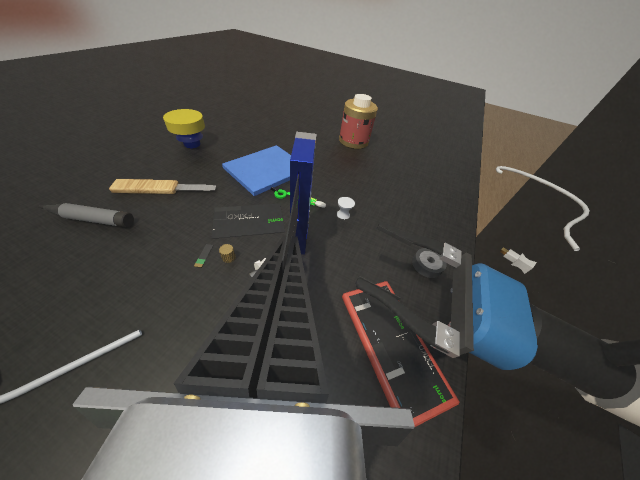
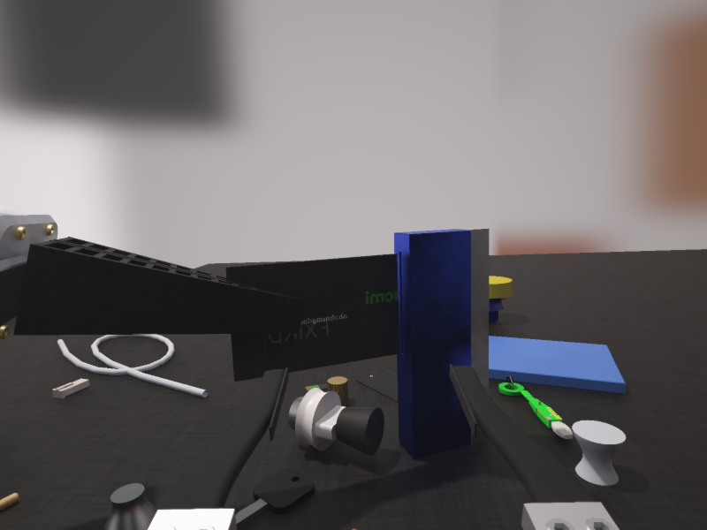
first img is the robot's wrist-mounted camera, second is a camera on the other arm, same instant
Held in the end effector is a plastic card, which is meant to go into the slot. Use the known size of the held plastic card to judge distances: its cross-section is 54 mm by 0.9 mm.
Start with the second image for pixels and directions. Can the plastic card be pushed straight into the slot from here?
Yes. It's lined up and straight, so slide it straight in.
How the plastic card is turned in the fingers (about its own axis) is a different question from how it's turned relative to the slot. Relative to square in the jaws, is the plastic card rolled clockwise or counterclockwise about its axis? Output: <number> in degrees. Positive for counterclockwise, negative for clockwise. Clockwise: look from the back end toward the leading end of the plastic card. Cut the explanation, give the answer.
0
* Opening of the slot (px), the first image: (298, 198)
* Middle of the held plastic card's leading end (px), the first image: (297, 199)
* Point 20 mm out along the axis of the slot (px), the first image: (295, 213)
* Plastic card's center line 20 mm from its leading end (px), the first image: (295, 215)
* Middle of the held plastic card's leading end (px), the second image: (398, 304)
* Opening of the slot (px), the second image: (401, 303)
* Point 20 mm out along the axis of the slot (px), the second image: (366, 308)
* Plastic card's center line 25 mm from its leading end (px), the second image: (354, 309)
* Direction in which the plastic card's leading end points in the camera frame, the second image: [0.93, -0.08, 0.35]
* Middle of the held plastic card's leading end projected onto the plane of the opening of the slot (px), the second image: (401, 303)
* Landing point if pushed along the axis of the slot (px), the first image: (298, 198)
